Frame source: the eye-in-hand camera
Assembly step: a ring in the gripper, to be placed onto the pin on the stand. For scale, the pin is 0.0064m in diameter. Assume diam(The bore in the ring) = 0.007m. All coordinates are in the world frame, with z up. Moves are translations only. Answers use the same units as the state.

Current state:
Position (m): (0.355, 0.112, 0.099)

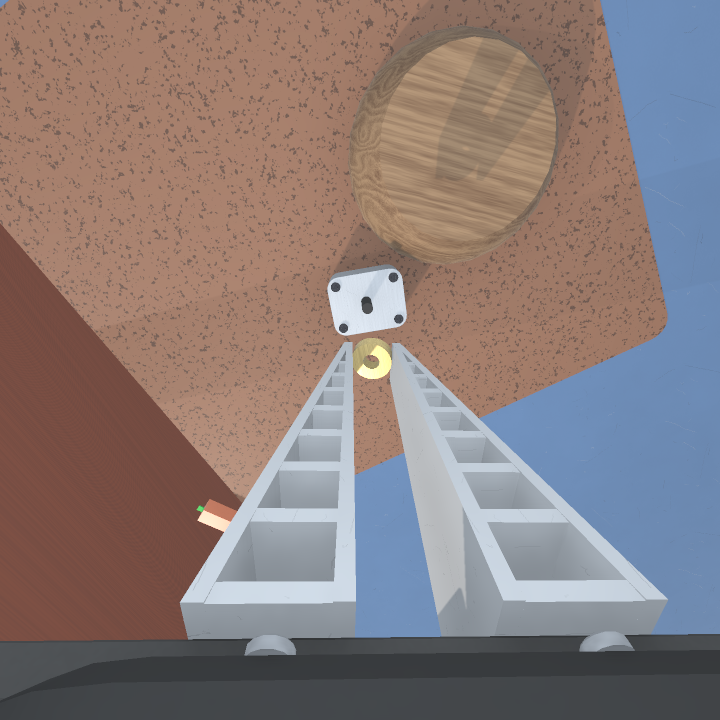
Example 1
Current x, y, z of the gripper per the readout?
(0.355, 0.112, 0.099)
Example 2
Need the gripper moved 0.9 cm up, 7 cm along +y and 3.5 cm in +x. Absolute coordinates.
(0.390, 0.182, 0.108)
